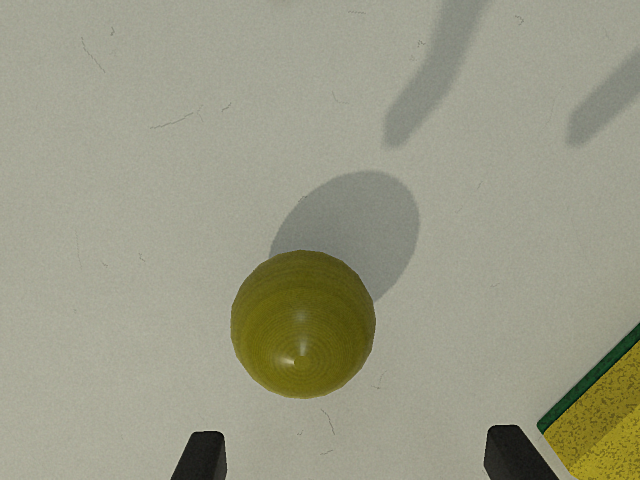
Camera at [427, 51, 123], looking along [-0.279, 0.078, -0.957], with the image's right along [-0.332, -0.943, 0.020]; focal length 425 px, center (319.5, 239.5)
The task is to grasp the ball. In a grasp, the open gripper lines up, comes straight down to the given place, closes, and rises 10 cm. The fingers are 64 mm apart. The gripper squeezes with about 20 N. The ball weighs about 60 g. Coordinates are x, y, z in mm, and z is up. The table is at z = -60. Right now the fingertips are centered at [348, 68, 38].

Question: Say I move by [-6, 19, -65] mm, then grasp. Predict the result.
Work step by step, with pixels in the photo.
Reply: Open fingertips: [218, 354] and [379, 351]
Their height above the table: 33 mm
Way in: clear.
The fingers overlap it by 24 mm from their tips.
Width at the pads: 54 mm
Once gripped, the pads press on it about 15° from head-on.
Weight: about 60 g
Center of mass: [303, 321], 11 mm horizontally from the middle of where it's gripped
The pads can hold that.
Answer: It's held firmly, and lifts cleanly.

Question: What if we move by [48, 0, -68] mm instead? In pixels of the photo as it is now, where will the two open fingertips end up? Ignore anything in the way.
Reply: [209, 211] and [384, 209]

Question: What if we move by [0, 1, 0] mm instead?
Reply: [222, 455] and [481, 449]
